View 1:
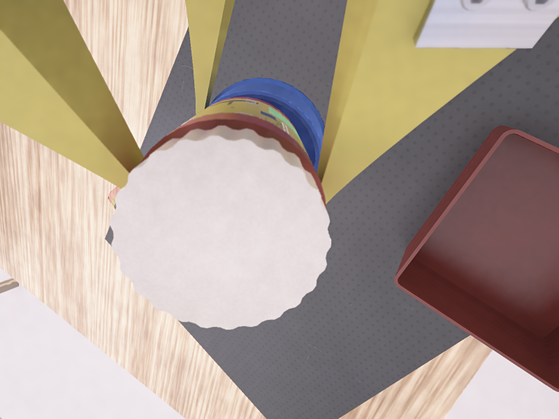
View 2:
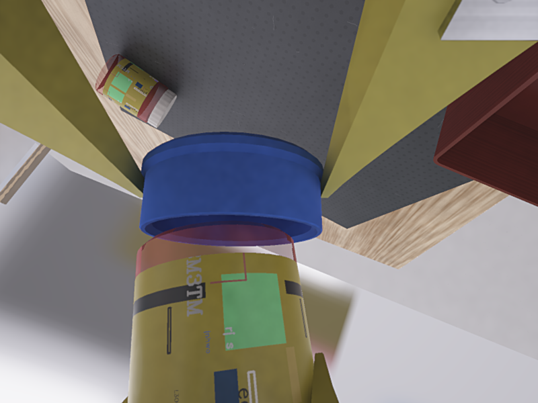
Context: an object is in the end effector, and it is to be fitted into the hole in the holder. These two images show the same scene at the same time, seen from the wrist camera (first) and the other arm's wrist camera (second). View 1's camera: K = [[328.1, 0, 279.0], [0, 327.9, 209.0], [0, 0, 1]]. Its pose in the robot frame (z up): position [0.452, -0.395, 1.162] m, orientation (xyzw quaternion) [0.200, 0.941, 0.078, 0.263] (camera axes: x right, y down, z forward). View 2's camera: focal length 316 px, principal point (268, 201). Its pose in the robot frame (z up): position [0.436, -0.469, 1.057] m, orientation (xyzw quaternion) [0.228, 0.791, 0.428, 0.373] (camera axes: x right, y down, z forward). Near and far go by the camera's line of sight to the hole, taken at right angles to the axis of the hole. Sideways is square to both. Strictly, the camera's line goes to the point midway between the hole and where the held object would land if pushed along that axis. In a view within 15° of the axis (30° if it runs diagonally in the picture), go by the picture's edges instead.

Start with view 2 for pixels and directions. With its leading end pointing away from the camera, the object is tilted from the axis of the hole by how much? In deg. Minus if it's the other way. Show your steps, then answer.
If it were straight, the object would be seen about 82° from end-on
It's seen about 72° from end-on
Its rear end leans 82 - 72 = 10° nearer to the camera, so its leading end points further from the camera
Answer: 10

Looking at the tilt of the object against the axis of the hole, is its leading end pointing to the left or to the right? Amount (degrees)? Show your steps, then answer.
Leading end at (218, 248)
30 mm back along its center line: (223, 342)
If it were straight, that would be at (214, 341)
The difference has a component of 9.6 px to the right
At about 3.23 px/mm, that's 9.6 / 3.23 = 3.0 mm
Its rear end leans asin(3.0 / 30) = 6° that way, so its leading end points to the left
Answer: 6 degrees left

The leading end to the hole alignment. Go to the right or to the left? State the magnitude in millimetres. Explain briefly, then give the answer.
Leading end at (218, 248), hole at (233, 234)
Gap along the axis ≈ 5.1 mm
Pushed straight in, it lands at (219, 233)
Its miss has a component of 14.4 px to the left
Scale that way ≈ 2.85 px/mm
Offset = 14.4 / 2.85 = 5.1 mm
Answer: 5.1 mm right

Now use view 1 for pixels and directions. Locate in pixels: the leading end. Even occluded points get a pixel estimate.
(244, 157)

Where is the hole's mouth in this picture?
(255, 160)

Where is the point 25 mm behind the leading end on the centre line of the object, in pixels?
(239, 174)

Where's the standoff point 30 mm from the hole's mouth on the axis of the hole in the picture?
(240, 189)

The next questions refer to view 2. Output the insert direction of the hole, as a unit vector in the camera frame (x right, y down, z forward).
[0.00, -0.96, 0.28]

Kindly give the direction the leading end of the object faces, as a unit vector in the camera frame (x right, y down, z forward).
[-0.12, -0.89, 0.43]

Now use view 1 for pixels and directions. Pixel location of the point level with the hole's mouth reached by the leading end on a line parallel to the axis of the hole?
(246, 153)
